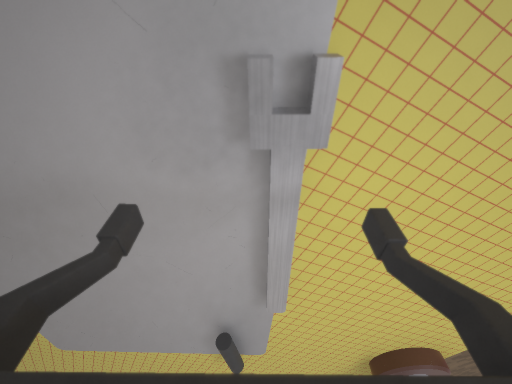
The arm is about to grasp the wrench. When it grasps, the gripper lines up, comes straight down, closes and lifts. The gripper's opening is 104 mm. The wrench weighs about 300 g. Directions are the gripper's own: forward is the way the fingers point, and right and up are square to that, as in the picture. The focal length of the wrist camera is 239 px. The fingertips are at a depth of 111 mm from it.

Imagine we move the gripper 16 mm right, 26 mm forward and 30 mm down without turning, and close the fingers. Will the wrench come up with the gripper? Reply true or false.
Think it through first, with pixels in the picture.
Open fingertips: [196, 221] and [361, 224]
Their height above the table: 7 mm
Way in: clear.
The fingers overlap it by 3 mm from their tips.
Width at the pads: 16 mm
Once gripped, the pads press on it head-on.
Weight: about 300 g
Center of mass: [282, 220], 0 mm horizontally from the middle of where it's gripped
The pads can hold that.
Answer: true

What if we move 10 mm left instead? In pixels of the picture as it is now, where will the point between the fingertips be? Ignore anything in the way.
[231, 215]

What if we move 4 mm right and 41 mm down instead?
[259, 268]

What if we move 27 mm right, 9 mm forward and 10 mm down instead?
[304, 219]
